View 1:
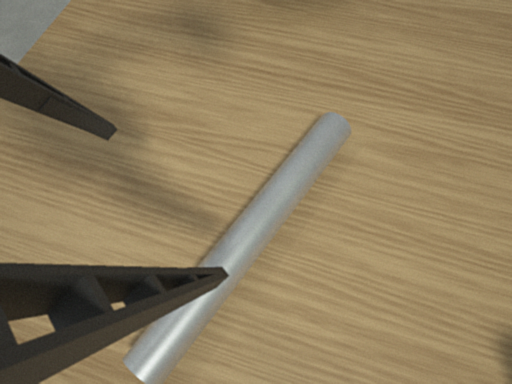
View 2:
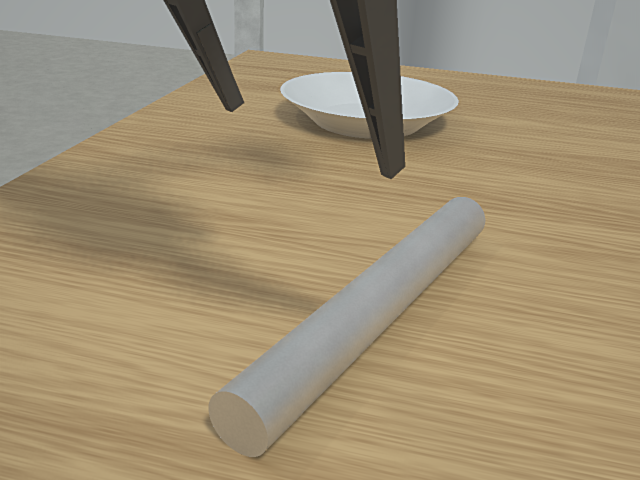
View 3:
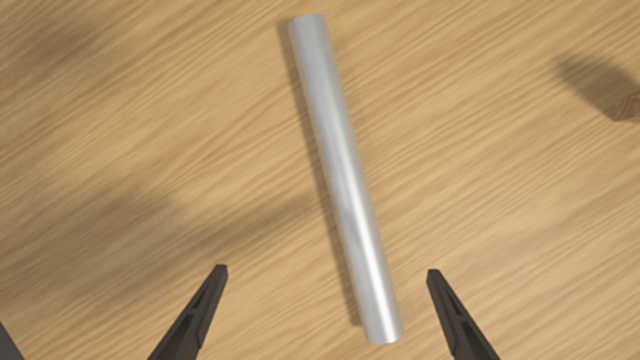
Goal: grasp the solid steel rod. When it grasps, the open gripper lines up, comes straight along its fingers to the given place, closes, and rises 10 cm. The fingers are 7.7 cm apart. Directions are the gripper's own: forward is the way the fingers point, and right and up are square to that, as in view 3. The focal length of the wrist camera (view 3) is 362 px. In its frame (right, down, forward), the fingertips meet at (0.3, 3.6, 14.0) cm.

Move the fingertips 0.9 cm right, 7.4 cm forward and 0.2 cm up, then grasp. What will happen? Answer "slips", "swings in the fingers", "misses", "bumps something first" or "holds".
slips

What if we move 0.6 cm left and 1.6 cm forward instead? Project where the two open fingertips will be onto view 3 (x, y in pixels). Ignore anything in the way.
(224, 246) and (404, 250)

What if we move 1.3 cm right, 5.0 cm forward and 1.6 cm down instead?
(280, 234) and (425, 237)

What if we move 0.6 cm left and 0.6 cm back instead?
(208, 280) and (414, 285)

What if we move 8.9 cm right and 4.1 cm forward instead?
(431, 220) and (592, 223)
